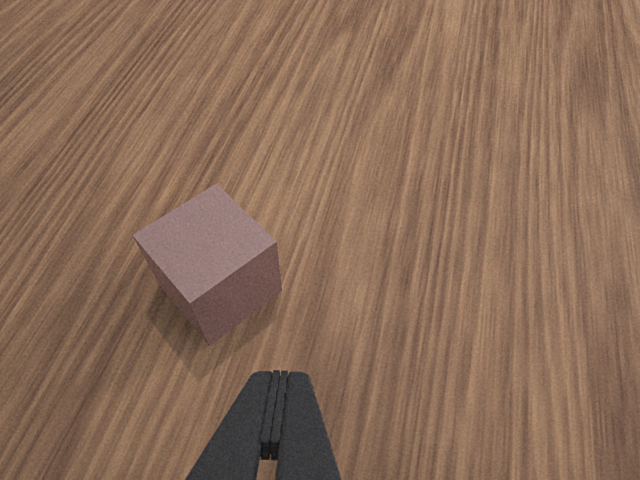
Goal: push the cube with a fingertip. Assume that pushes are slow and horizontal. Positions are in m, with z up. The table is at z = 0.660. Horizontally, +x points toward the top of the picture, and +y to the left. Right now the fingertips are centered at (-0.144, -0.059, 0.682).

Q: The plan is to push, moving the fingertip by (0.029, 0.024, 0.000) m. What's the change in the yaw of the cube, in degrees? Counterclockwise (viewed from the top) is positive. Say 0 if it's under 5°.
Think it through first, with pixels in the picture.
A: The push goes from (280, 378) to (208, 286).
In the picture, it goes mostly up.
The center of mass is at (213, 265). Projected to the push's height, it's at (209, 254).
The push's line passes left of the center of mass.
Pushing up, left of the center of mass, turns it clockwise.
Answer: -20

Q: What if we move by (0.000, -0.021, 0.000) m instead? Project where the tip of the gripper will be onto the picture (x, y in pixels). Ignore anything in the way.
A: (355, 378)

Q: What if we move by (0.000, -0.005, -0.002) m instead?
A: (300, 381)
